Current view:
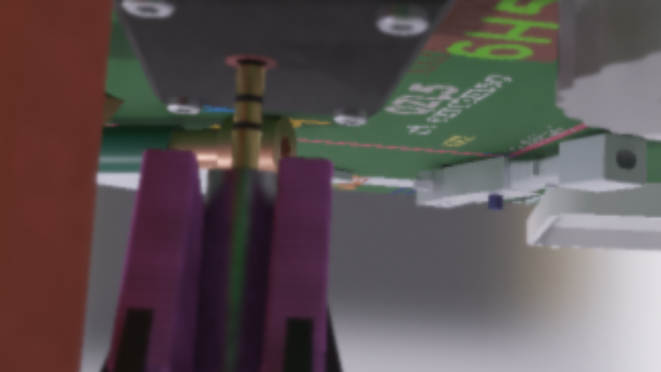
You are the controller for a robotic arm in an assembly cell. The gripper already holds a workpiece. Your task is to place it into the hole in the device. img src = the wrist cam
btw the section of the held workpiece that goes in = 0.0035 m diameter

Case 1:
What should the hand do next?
It's lined up and straight, so guide it straight in.

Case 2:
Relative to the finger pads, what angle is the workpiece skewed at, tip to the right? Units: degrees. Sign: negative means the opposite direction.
0

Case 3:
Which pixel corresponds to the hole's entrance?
(251, 62)

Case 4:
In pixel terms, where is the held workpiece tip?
(251, 64)

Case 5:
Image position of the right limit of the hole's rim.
(268, 63)

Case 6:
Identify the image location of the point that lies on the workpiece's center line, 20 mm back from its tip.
(241, 220)

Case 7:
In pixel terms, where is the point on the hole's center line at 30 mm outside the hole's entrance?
(236, 298)

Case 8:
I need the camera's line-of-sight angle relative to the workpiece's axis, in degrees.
76

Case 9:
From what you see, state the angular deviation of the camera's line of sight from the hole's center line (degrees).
76

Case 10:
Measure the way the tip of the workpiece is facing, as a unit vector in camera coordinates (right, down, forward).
[0.06, -0.99, 0.13]

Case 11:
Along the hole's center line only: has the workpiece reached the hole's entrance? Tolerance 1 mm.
Yes

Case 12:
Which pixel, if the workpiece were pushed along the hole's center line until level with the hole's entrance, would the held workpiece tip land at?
(251, 62)
